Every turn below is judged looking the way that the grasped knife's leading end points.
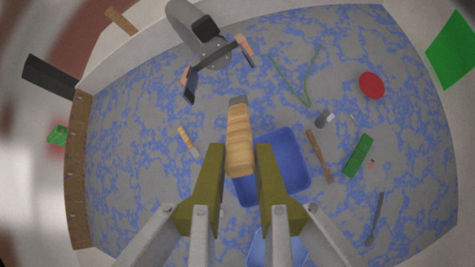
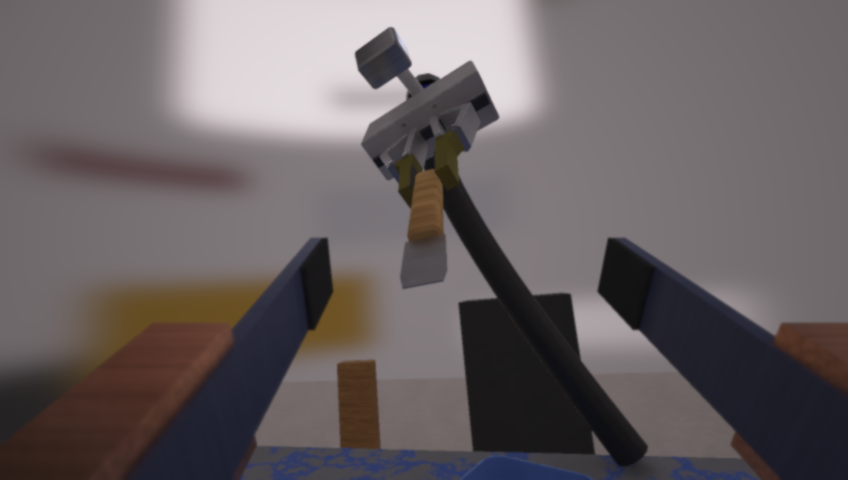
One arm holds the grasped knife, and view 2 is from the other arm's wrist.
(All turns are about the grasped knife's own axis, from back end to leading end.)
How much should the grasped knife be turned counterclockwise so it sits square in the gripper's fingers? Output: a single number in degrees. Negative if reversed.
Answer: -16

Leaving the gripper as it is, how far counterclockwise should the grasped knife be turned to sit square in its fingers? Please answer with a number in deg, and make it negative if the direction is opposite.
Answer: -16
